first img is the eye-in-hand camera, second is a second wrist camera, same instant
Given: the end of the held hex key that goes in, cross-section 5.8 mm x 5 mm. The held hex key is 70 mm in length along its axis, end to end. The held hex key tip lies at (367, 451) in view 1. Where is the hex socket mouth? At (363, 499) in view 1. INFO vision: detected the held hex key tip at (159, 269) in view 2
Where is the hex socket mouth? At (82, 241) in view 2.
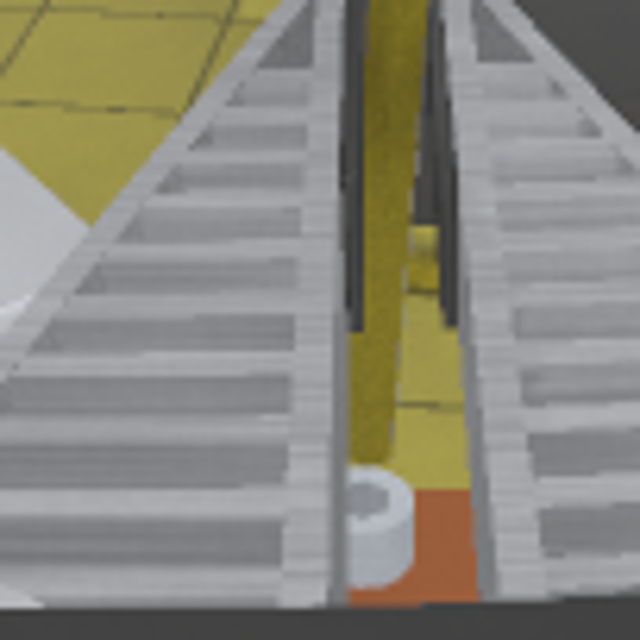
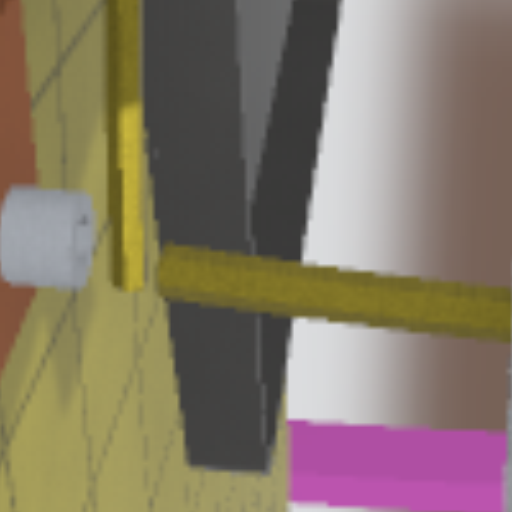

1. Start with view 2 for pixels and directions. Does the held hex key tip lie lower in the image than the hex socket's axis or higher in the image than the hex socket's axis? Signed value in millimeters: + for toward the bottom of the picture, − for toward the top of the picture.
2.2
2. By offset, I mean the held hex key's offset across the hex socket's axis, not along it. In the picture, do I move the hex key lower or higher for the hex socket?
Move it higher in the picture.
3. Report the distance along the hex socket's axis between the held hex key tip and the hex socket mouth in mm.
9.0 mm
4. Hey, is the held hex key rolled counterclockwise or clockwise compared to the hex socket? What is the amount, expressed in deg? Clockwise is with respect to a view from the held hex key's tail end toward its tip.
Unclear from this view: probably between 10.0° clockwise and 23.0° counterclockwise. A closer look or another angle would help.
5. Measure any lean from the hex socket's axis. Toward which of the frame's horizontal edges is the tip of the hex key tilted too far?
Toward the top edge
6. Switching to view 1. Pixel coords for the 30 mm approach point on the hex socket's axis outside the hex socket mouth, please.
(358, 263)
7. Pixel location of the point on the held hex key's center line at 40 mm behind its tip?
(391, 108)
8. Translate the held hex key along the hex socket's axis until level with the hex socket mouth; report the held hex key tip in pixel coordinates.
(368, 517)
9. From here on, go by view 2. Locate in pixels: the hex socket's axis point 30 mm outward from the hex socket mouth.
(362, 264)
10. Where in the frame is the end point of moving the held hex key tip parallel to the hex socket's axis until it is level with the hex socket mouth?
(77, 261)
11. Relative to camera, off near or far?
Near
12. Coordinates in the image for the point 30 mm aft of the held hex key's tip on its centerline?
(445, 308)
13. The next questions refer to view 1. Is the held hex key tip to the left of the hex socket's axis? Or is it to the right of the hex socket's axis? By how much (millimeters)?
Right, 0.5 mm
